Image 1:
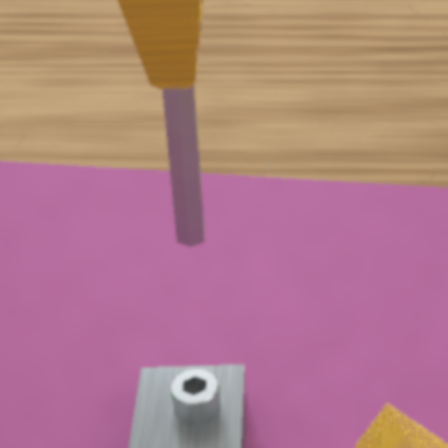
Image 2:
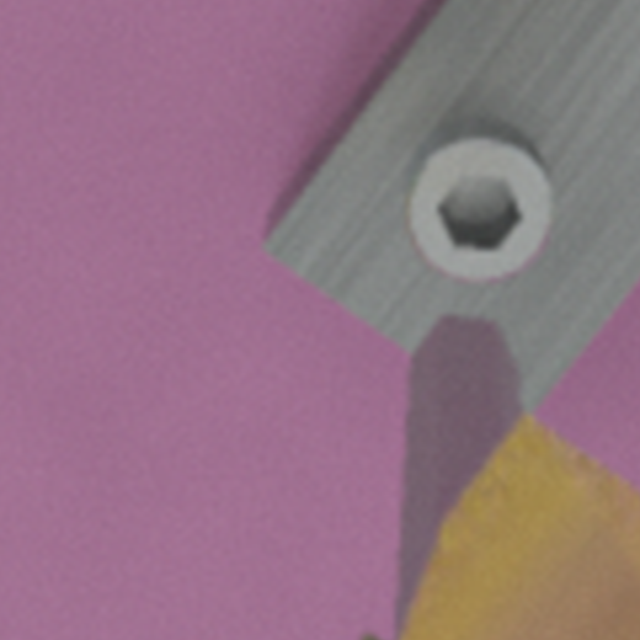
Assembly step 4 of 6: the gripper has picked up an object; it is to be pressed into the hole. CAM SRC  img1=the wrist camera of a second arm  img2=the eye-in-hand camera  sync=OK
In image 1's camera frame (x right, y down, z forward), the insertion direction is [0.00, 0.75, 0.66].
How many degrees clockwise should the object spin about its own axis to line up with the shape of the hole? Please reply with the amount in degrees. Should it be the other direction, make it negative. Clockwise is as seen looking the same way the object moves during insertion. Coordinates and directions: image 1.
1
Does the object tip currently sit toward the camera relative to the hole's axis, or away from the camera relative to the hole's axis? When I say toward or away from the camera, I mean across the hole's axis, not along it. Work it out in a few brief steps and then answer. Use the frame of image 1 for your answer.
Image 1: tip at [191, 238], hole at [194, 385]
Image 2: tip at [464, 360], hole at [479, 213]
Let g be the gap along the axis, d the offset away from image 1's camera, and s the offset to the right in image 1
s ≈ 3.7 mm
In image 1 it looks 31.8 mm out along the axis: 0.7 g + 0.72 d - 0.01 s = 31.8
In image 2 it looks -2.2 mm across the axis (right is positive): -0.58 d - 0.82 s = -2.2
Solving: g = 47.0 mm, d = -1.4 mm
Answer: toward
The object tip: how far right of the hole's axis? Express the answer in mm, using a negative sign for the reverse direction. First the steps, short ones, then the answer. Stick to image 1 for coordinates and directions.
Tip at [191, 238], hole at [194, 385]
Gap along the axis ≈ 47.0 mm
Pushed straight in, it lands at [209, 387]
Its miss has a component of 14.7 px right
Scale that way ≈ 4.02 px/mm
Offset = 14.7 / 4.02 = 3.7 mm
Answer: 3.7
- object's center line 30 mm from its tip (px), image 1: [181, 119]
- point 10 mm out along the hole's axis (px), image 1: [190, 357]
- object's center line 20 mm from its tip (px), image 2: [465, 465]
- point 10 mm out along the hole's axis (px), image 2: [484, 246]
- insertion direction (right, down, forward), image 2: [0.01, -0.24, 0.97]
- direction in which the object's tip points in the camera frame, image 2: [0.03, -0.21, 0.98]
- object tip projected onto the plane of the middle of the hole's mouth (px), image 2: [447, 178]
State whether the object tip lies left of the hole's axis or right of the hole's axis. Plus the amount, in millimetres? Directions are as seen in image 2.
left, 2.6 mm
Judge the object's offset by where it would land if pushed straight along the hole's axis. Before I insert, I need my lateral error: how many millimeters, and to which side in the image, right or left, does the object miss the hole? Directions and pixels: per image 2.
2.6 mm, left
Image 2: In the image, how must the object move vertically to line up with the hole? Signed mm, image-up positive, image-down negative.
-2.9 mm
